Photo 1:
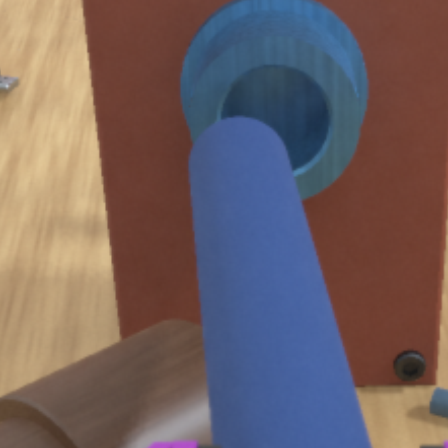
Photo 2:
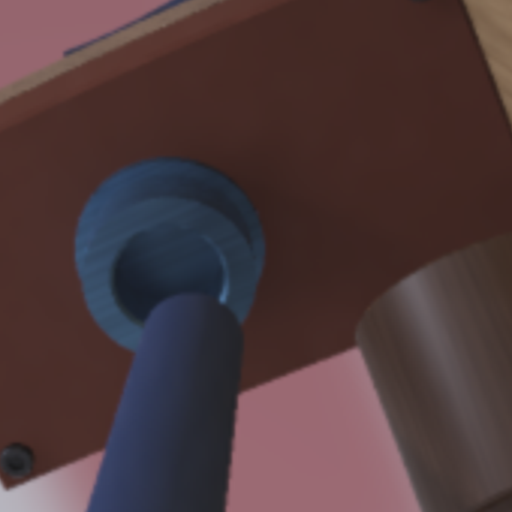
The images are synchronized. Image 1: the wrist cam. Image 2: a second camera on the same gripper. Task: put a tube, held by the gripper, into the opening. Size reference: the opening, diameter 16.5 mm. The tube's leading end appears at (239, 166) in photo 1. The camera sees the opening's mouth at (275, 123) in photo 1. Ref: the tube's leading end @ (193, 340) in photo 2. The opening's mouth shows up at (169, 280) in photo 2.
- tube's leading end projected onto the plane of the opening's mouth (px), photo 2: (192, 306)
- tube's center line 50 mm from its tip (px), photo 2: (158, 503)

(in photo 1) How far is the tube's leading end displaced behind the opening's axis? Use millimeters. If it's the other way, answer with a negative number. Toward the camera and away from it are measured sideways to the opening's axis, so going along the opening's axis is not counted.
+1.5
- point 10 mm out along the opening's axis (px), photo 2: (169, 304)
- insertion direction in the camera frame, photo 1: [-0.04, -0.61, 0.79]
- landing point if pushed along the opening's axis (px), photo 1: (240, 132)
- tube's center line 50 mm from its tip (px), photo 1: (267, 322)
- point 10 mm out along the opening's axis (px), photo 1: (275, 148)

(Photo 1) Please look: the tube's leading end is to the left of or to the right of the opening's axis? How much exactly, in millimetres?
left, 5.2 mm

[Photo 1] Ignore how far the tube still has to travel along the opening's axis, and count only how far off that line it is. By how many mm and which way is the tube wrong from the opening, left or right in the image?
5.2 mm left

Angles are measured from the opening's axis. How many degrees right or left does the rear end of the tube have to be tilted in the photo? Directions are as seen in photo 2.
5° right.

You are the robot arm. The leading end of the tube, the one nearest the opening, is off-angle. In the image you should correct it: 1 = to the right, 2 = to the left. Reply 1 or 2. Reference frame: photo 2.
2
